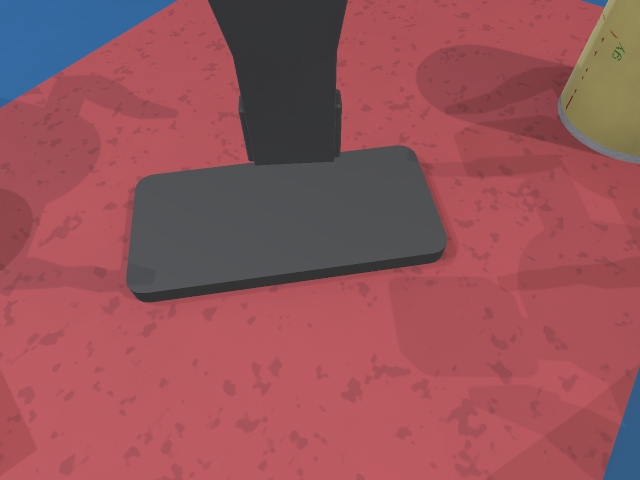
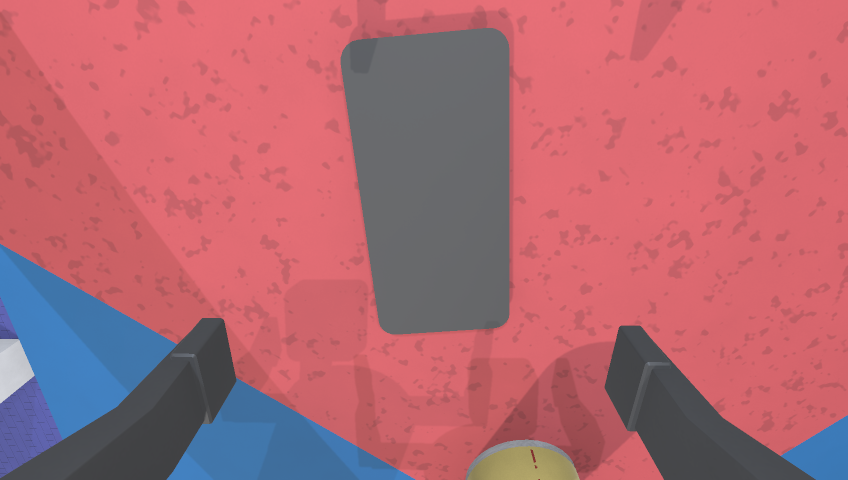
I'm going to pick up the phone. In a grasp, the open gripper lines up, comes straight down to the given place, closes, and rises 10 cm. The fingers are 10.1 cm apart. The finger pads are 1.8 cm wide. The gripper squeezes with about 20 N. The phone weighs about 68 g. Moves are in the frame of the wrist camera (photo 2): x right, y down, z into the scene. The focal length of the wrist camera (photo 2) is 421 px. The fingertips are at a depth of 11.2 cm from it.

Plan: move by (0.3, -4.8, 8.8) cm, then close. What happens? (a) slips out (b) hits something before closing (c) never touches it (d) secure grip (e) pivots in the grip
d

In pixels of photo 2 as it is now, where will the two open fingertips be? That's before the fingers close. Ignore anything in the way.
(323, 201) and (535, 205)

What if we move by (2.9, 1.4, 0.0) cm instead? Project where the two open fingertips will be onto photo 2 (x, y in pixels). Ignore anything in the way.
(341, 402) and (720, 409)

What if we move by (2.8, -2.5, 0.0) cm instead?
(336, 257) and (715, 264)

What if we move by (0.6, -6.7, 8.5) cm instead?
(328, 159) and (544, 163)

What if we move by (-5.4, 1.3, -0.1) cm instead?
(24, 402) and (406, 408)

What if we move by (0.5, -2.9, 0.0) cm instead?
(250, 240) and (630, 247)

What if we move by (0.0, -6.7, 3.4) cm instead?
(276, 131) and (566, 137)

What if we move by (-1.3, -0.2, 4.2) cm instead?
(249, 316) and (525, 321)

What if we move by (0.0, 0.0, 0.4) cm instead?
(237, 347) and (604, 353)
